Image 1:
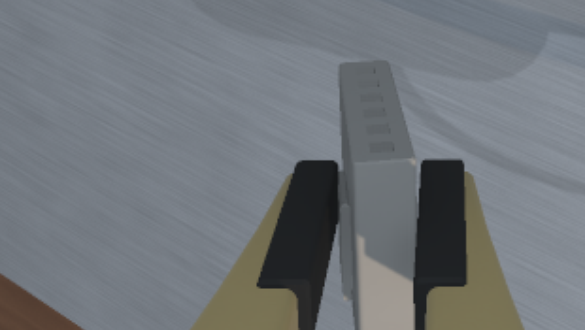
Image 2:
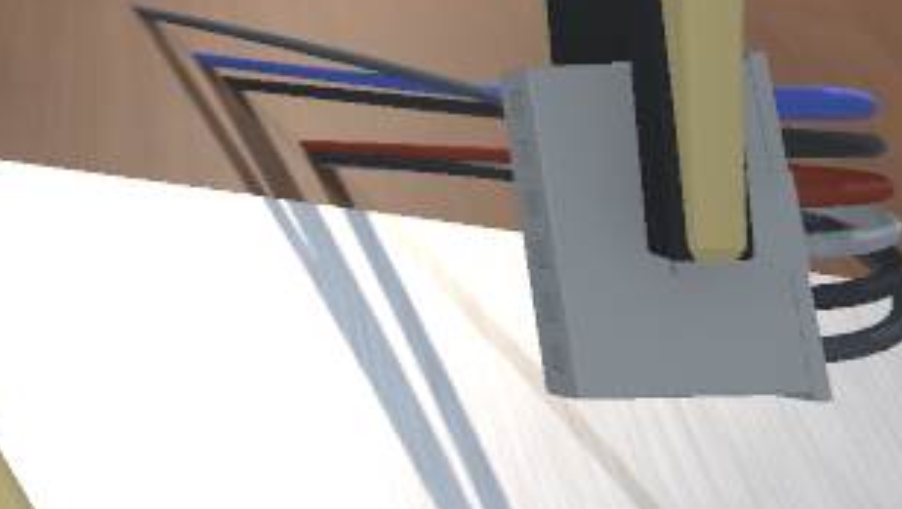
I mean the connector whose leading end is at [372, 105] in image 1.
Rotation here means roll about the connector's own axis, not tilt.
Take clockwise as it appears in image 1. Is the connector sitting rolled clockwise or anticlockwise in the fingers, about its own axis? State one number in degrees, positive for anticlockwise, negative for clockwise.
9
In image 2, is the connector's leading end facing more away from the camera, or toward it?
Toward
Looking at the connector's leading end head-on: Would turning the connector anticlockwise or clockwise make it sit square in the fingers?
Clockwise
